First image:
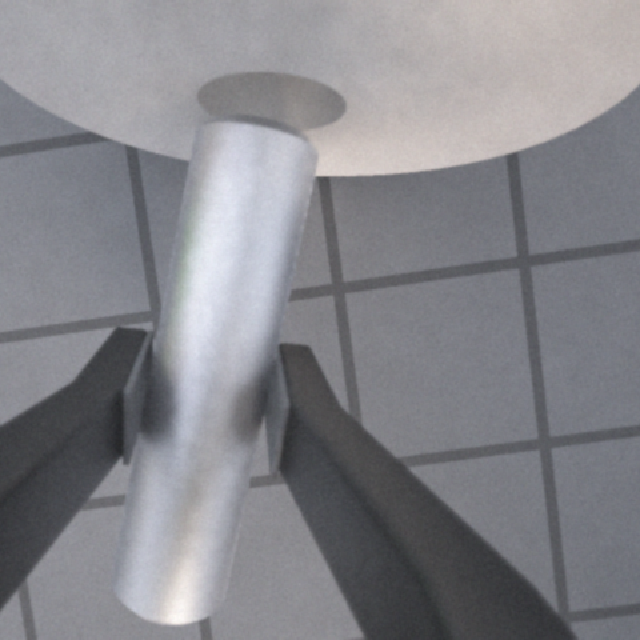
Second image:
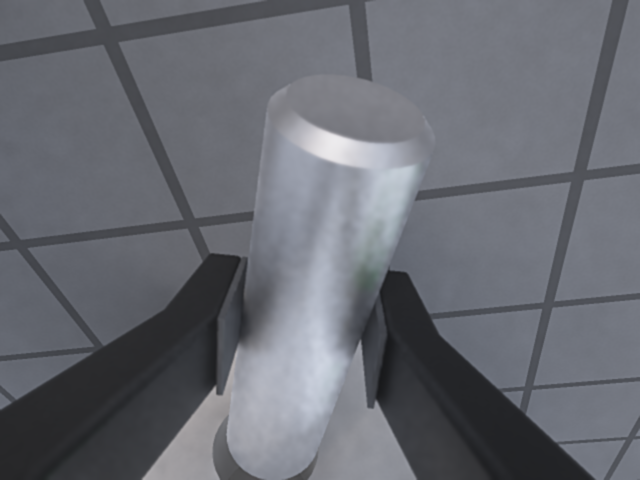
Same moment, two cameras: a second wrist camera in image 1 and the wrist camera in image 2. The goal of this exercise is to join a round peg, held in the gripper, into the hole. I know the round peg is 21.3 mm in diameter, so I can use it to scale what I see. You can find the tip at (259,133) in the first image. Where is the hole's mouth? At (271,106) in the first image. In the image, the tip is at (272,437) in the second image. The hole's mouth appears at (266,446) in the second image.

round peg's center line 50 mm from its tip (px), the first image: (202,415)
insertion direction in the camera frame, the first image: [0.10, -0.99, -0.06]
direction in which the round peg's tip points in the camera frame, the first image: [0.20, -0.98, -0.09]
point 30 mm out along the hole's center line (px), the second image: (267,377)
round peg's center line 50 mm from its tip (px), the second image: (309,291)
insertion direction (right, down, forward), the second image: [-0.09, 0.73, 0.68]
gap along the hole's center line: 4.8 mm
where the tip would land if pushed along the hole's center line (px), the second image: (272,446)
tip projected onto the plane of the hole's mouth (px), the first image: (262,105)

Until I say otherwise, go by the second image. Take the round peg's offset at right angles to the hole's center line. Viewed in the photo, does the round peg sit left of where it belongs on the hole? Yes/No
No

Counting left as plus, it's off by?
-1.5 mm

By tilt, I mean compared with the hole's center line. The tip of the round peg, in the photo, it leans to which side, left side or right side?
left

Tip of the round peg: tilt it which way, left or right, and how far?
5.8° to the right

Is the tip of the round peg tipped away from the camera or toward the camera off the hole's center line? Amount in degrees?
toward, 1.2°

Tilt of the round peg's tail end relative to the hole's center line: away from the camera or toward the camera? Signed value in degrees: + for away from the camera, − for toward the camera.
1.2

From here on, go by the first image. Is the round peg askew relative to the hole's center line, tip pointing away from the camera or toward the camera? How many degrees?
toward, 1.5°
